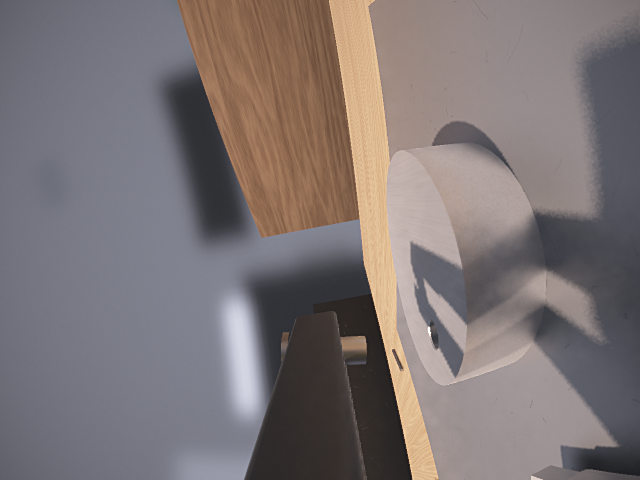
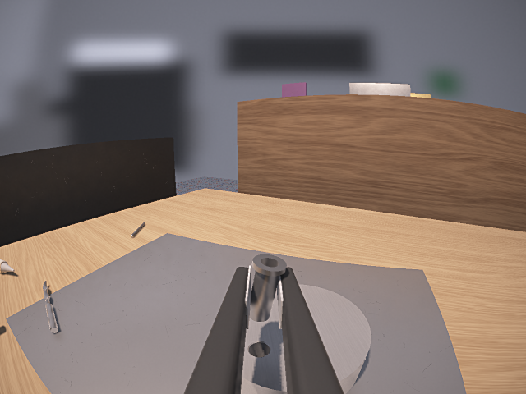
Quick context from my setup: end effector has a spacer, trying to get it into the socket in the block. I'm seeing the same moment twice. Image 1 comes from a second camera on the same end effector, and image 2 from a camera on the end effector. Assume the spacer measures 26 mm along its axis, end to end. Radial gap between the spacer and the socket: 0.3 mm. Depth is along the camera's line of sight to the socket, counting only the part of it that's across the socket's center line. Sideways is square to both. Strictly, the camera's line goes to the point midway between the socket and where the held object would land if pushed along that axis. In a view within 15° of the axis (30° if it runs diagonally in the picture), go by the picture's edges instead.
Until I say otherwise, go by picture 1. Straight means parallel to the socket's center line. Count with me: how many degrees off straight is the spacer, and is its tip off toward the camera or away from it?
6 degrees, away from the camera.
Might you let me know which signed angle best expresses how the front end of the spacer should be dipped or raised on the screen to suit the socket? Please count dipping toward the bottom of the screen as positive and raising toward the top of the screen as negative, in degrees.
-8°
